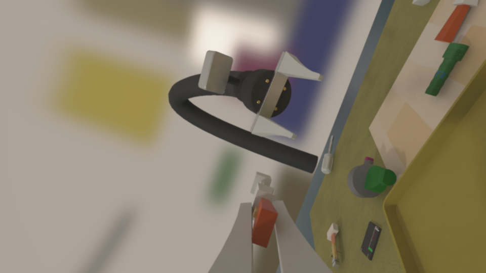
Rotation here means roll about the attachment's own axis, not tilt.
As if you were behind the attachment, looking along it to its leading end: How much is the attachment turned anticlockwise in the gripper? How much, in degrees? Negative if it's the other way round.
-23

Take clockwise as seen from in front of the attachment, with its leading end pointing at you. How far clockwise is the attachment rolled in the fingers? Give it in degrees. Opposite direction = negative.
-23

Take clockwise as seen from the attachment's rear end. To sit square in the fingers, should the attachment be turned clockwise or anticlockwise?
anticlockwise
